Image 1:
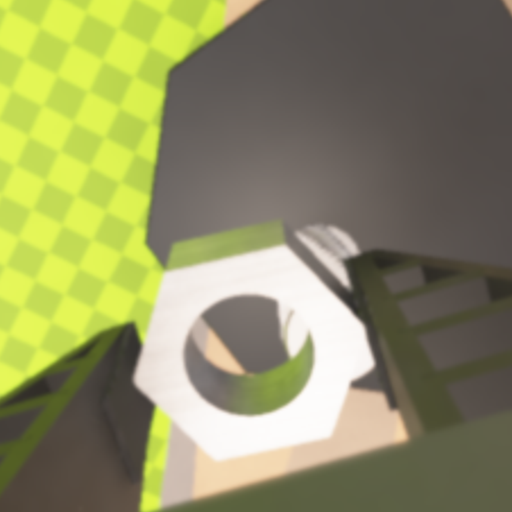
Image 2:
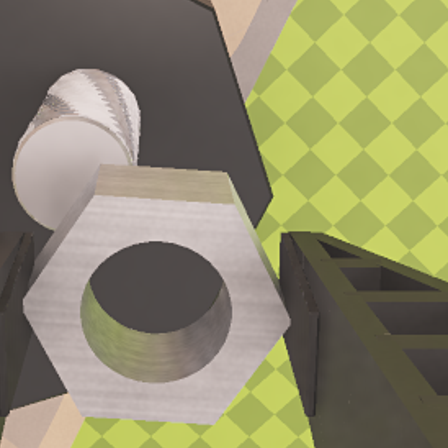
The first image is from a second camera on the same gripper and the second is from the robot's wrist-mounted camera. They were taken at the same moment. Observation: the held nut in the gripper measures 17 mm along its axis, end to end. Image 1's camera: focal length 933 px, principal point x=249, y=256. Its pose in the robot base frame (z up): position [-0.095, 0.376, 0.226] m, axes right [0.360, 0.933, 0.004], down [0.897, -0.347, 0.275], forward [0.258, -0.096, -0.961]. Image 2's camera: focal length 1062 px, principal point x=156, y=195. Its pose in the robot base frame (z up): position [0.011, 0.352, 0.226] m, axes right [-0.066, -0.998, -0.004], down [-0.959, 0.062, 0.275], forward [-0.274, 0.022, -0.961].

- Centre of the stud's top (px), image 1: x=336, y=335
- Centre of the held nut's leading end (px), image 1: x=249, y=318
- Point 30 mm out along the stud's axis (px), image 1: x=354, y=405
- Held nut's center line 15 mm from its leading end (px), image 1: x=249, y=351
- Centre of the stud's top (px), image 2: x=72, y=176
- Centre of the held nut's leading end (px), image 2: x=156, y=270
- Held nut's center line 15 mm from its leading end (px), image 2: x=156, y=308
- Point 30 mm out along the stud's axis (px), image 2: x=54, y=236
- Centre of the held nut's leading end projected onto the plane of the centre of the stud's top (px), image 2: x=156, y=247
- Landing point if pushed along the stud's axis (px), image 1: x=249, y=299

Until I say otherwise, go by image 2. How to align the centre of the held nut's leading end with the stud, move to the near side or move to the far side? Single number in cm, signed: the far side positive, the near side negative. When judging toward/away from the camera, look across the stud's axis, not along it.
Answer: -1.0

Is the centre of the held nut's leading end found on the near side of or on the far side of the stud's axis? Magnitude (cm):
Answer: Far side, 1.0 cm

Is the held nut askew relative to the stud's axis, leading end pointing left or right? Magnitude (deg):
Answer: 0°
